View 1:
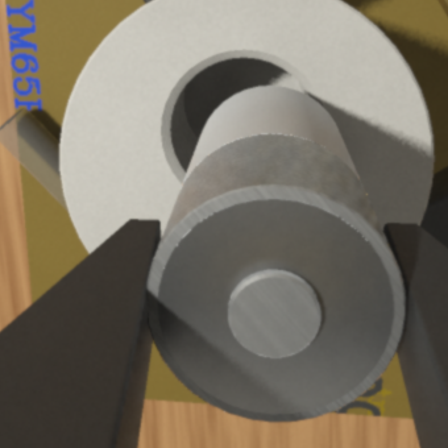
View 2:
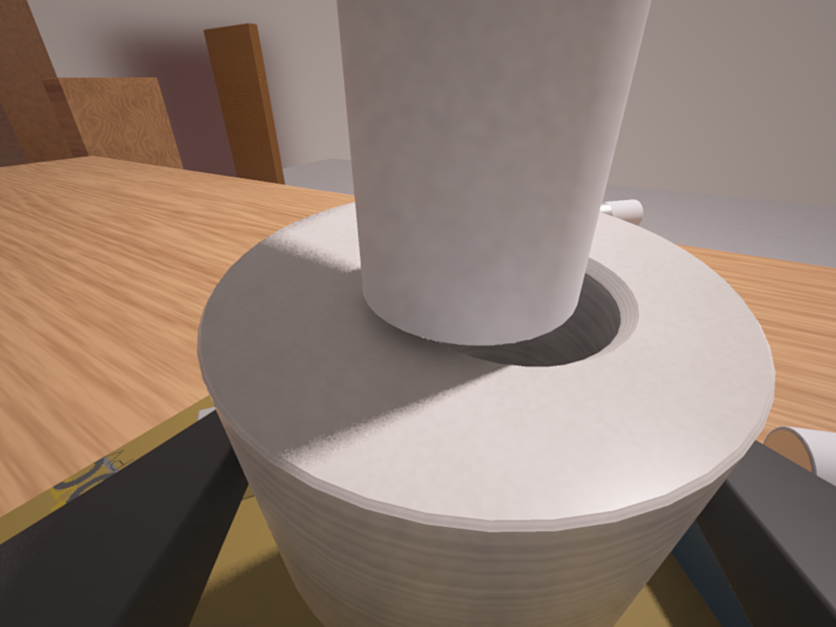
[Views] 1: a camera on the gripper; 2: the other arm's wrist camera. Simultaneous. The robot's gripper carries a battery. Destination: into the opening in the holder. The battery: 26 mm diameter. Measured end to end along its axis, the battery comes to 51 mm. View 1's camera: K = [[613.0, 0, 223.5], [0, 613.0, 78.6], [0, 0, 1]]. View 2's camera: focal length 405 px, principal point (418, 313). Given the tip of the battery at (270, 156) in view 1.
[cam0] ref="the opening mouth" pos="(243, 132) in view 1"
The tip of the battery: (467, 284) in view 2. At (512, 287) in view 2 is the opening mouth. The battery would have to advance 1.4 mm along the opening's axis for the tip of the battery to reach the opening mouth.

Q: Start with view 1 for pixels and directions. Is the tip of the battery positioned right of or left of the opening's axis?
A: Right
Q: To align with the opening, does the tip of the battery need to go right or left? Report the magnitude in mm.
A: Left, 4 mm
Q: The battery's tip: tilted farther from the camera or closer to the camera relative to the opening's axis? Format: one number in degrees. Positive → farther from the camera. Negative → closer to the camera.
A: -1
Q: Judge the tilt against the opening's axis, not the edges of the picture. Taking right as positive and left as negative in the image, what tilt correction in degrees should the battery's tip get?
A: -3°
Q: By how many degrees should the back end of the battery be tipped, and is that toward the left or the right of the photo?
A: 3°, toward the right.
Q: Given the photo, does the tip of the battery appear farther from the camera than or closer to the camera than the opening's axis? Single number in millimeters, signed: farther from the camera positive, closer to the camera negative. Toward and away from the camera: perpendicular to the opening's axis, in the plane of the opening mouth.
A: 5
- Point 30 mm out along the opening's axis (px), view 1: (245, 187)
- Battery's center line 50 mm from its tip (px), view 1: (273, 310)
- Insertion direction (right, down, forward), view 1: [0.02, -0.16, 0.99]
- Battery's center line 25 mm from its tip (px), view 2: (484, 43)
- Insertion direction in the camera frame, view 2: [0.01, 0.81, 0.58]
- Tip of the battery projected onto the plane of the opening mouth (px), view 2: (466, 294)
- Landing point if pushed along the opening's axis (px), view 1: (270, 154)
